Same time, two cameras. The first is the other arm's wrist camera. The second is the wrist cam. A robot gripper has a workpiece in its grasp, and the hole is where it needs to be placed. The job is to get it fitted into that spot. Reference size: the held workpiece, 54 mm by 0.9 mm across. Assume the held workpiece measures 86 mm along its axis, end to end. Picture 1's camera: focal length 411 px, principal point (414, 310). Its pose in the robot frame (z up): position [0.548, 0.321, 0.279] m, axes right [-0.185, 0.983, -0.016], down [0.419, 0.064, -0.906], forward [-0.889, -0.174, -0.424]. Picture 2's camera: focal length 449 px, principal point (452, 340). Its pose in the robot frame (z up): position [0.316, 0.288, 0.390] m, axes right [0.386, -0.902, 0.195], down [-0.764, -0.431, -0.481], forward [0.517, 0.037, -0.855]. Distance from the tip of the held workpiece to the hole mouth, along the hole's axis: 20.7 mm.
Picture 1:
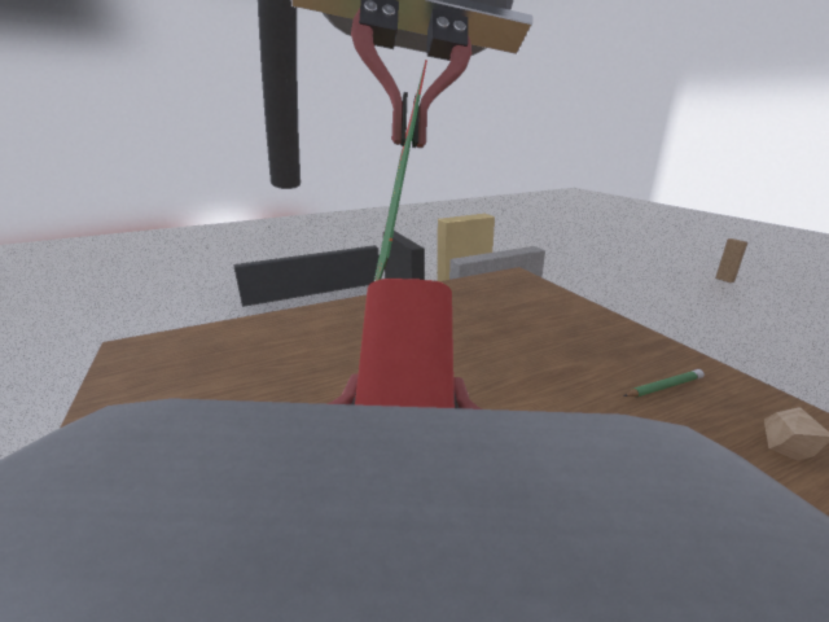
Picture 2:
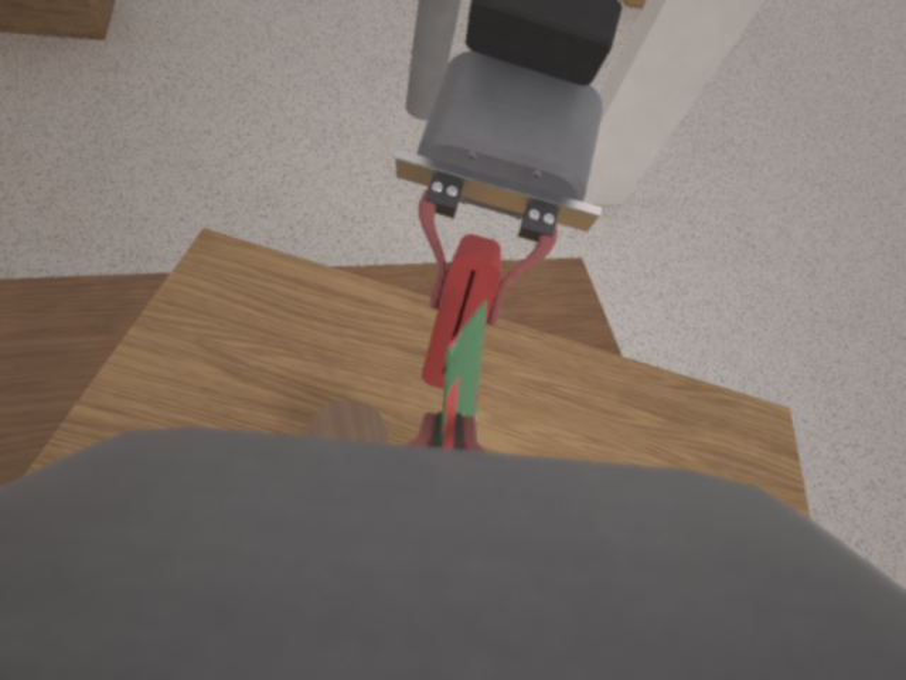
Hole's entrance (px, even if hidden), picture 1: (411, 336)
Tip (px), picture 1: (376, 290)
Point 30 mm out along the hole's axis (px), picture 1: (414, 264)
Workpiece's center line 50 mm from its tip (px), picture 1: (398, 179)
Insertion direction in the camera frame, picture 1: [-0.03, 0.86, -0.51]
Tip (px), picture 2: (480, 361)
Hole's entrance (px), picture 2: (457, 326)
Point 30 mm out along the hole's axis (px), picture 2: (450, 353)
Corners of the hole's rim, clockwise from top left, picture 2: (471, 271), (475, 272), (445, 375), (441, 374)
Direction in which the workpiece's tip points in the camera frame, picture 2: [0.17, -0.22, 0.96]
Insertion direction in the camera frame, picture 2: [0.10, -0.40, 0.91]
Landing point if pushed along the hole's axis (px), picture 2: (482, 342)
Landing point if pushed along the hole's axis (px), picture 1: (371, 341)
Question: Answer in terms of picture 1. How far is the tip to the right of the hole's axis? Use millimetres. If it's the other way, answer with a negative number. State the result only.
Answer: -13.2
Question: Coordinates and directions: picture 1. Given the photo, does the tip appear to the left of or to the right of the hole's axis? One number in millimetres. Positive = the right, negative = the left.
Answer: -13.2
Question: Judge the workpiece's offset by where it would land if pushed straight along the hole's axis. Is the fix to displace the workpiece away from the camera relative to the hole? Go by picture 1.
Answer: No
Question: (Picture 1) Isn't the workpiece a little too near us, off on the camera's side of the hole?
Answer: No
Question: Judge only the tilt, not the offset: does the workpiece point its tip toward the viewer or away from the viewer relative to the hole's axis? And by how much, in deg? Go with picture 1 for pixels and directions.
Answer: Away, 10°
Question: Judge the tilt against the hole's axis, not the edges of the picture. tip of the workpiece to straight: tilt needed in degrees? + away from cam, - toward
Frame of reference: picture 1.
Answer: -10°
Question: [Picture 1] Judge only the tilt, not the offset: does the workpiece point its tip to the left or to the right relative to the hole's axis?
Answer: Left
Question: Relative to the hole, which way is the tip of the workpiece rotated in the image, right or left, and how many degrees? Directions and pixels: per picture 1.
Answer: Left, 6 degrees
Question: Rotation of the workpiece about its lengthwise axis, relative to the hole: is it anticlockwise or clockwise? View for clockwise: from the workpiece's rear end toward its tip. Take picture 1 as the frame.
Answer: Anticlockwise
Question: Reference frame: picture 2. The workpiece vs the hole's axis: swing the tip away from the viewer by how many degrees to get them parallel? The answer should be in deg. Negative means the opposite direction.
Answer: -10
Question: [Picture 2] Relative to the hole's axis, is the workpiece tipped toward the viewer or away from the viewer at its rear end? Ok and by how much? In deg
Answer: Toward, 10°
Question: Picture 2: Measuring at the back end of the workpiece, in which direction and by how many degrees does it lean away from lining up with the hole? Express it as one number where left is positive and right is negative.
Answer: +6°
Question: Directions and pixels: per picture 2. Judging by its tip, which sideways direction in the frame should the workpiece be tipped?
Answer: Left
